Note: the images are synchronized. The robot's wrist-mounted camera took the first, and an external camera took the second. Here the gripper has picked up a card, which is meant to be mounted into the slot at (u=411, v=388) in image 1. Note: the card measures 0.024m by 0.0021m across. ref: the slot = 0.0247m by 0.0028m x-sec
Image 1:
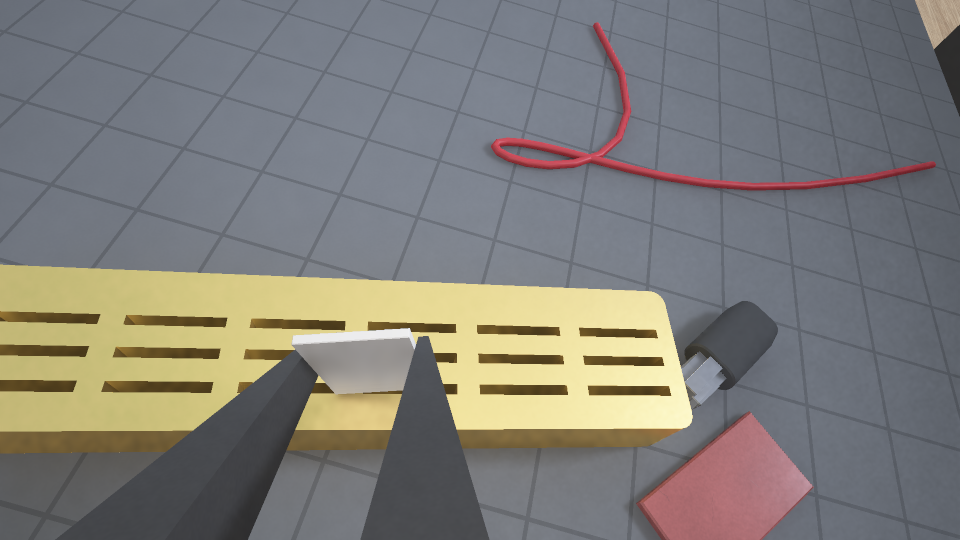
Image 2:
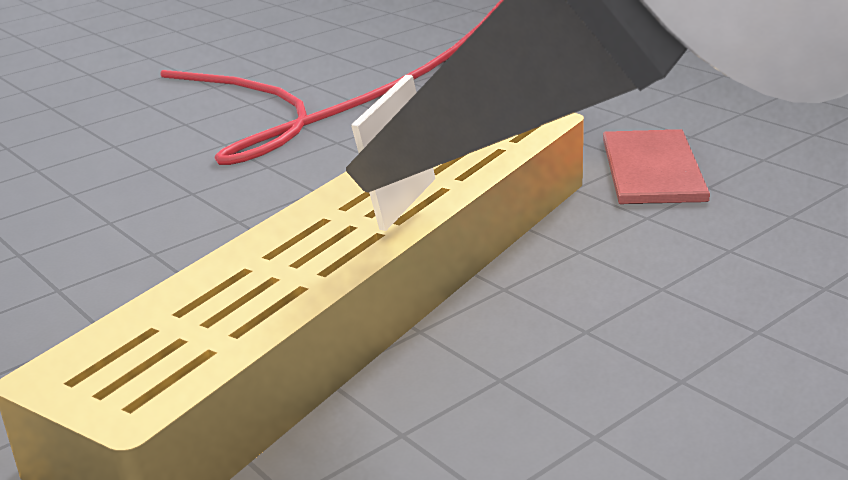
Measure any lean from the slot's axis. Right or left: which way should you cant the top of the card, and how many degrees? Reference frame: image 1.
Right, 12 degrees

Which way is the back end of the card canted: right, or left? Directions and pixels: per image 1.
It's canted left.

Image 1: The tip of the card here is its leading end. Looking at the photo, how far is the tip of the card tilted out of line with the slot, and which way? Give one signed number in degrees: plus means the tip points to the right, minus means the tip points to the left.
12°

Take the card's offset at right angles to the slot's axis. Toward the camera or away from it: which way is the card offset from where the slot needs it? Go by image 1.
Toward

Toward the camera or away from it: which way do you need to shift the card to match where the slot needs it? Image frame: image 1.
Away

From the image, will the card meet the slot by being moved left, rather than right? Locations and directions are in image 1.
No

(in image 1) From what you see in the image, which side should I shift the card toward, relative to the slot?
The right
